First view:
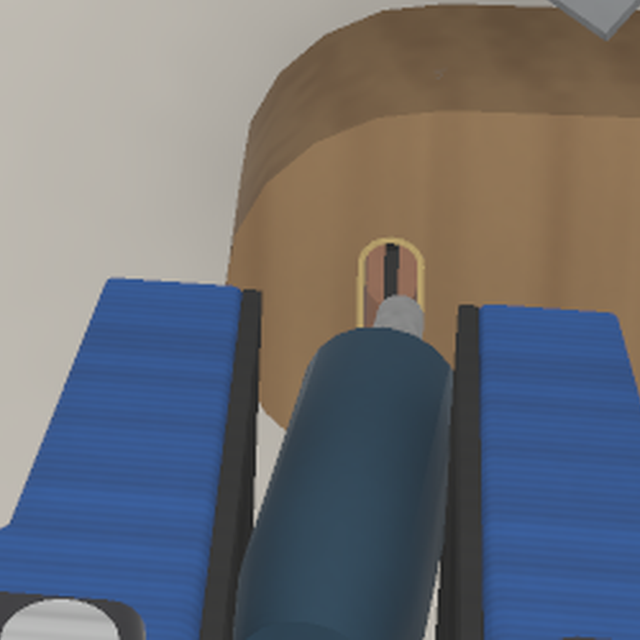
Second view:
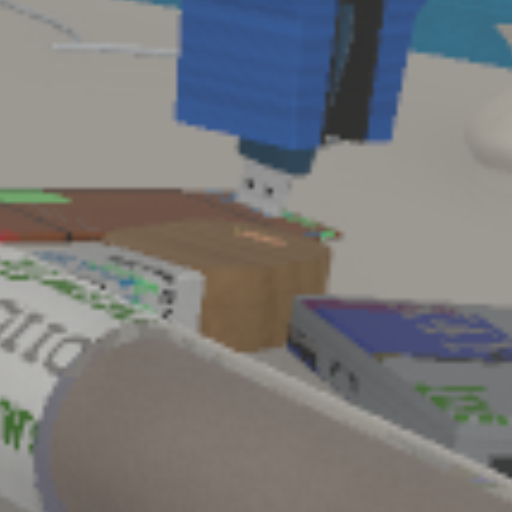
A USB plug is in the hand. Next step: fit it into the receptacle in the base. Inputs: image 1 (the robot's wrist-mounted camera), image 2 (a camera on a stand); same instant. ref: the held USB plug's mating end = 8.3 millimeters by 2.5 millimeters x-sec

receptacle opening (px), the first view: [390, 311]
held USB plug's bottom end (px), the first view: [397, 363]
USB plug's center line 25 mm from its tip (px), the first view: [329, 623]
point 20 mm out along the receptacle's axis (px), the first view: [381, 547]
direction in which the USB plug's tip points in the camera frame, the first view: [0.19, -0.22, 0.96]
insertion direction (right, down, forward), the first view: [0.08, -0.35, 0.93]
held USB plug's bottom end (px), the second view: [257, 209]
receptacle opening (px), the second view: [259, 237]
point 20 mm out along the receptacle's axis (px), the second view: [277, 102]
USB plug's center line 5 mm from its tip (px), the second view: [268, 177]
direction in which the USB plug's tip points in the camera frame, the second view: [-0.29, 0.93, 0.22]
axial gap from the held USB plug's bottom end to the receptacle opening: 4.1 mm
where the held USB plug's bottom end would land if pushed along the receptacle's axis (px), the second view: [254, 236]
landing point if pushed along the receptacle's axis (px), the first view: [399, 320]
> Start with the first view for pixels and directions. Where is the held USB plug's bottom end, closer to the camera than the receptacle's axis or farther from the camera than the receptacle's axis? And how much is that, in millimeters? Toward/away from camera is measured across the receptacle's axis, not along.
farther, 0.6 mm
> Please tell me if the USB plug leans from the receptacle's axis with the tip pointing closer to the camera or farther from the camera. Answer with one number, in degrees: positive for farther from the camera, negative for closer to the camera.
+7.3
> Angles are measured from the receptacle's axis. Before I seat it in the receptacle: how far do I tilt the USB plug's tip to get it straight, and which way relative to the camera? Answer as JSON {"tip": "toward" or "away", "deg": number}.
{"tip": "toward", "deg": 7.3}
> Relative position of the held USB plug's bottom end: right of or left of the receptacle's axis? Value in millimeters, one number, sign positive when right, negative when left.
+0.5
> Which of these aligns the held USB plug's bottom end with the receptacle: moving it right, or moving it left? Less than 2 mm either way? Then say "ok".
ok
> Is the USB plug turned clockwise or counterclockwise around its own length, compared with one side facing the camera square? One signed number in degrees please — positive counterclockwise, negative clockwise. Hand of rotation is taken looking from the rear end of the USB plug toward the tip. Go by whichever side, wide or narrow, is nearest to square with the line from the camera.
+10.0
